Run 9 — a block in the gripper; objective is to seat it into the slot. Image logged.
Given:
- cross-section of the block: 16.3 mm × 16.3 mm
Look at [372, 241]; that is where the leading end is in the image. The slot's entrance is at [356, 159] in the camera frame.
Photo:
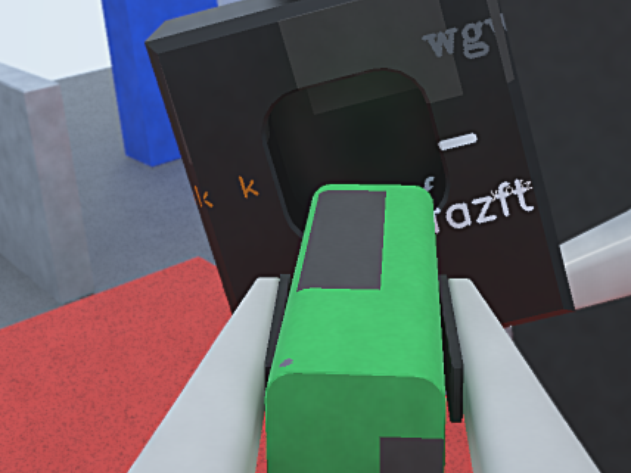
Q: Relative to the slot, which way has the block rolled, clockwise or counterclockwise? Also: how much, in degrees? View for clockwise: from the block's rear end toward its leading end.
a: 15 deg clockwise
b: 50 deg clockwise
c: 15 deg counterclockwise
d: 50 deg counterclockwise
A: a
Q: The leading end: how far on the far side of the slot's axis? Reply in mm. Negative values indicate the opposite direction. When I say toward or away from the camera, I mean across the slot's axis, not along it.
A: 8
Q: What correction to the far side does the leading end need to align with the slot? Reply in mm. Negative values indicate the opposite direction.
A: -8
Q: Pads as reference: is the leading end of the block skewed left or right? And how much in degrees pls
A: right, 3 deg
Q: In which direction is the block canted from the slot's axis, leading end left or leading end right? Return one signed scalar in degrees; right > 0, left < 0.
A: 3
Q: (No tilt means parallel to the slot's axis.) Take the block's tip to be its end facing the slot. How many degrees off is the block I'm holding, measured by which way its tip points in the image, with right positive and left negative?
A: 3°
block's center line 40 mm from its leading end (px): [358, 410]
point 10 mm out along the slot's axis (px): [355, 184]
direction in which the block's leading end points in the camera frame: [0.07, -0.22, 0.97]
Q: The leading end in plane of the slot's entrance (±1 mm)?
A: no
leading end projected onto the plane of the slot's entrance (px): [371, 212]
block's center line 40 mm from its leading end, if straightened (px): [376, 408]
